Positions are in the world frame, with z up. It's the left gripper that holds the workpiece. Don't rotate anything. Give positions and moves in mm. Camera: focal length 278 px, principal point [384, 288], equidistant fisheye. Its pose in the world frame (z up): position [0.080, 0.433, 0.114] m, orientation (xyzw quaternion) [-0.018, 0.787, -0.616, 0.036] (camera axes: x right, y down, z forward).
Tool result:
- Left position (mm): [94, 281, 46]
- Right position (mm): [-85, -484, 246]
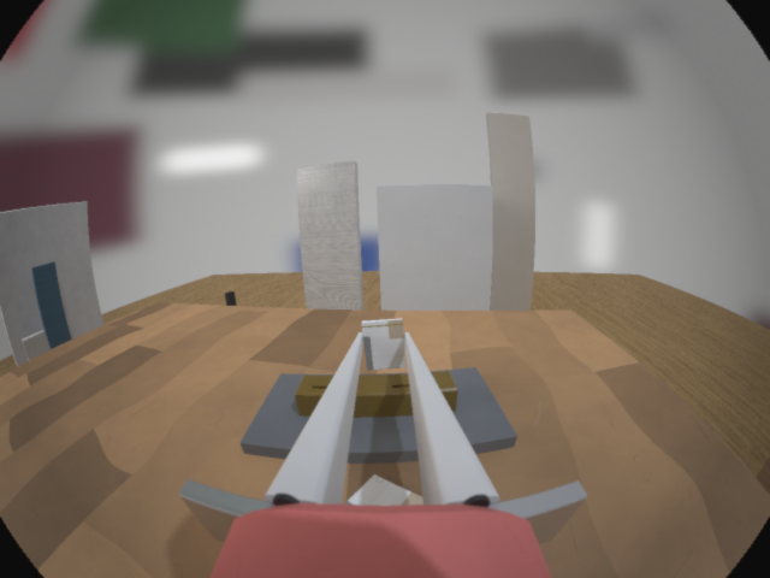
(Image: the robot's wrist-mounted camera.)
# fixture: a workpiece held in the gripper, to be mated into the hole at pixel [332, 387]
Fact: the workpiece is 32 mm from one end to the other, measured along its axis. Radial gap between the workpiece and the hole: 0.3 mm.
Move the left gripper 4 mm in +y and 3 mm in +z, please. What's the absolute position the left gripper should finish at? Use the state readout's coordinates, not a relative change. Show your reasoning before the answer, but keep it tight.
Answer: Now at [94, 281, 46]
Move by [0, 4, 3]
x: 94 + 0 = 94
y: 281 + 4 = 285
z: 46 + 3 = 49
=> [94, 285, 49]
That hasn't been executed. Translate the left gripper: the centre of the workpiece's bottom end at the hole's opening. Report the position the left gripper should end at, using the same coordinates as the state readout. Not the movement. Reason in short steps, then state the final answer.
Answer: Now at [94, 281, 46]
Move by [29, 22, -1]
x: 94 + 29 = 123
y: 281 + 22 = 303
z: 46 - 1 = 45
=> [123, 303, 45]
